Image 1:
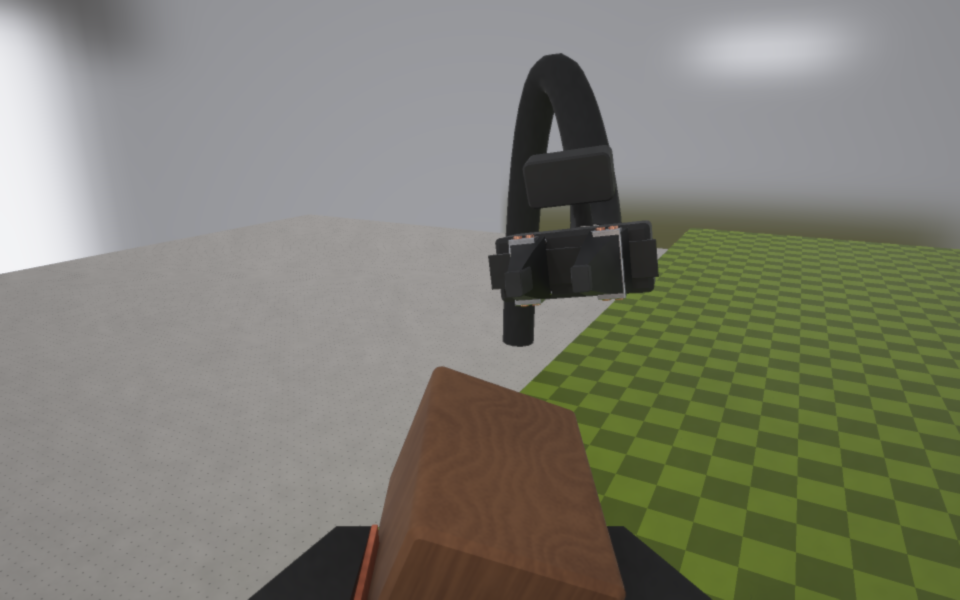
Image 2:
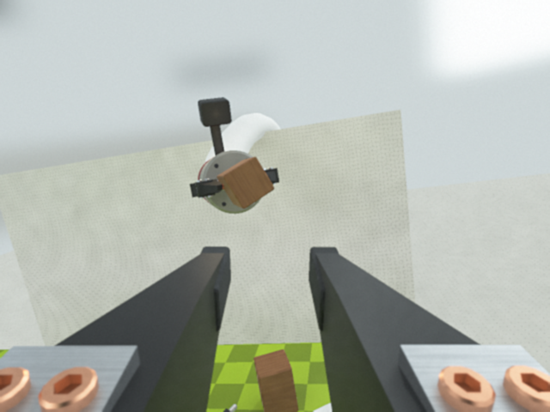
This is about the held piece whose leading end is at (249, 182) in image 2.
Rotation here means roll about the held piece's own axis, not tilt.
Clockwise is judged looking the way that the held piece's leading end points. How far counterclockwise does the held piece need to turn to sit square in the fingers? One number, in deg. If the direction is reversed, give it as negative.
21
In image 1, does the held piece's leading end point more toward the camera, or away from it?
away
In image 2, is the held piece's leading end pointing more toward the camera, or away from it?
toward
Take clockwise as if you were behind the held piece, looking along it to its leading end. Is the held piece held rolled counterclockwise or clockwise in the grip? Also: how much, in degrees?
clockwise, 21°
